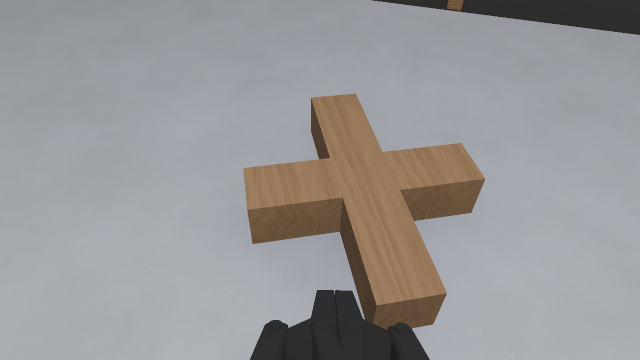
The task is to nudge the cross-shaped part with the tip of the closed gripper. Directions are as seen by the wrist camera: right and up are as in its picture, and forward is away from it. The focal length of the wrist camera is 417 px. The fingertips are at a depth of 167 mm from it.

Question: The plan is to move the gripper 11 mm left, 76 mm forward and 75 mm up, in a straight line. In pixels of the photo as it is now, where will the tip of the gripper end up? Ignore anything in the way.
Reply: (310, 140)

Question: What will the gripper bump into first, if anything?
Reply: The cross-shaped part

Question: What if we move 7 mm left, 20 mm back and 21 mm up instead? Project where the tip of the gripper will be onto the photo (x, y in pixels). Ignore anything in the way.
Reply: (315, 268)

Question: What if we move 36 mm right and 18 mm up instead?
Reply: (423, 265)

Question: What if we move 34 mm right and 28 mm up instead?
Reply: (418, 241)
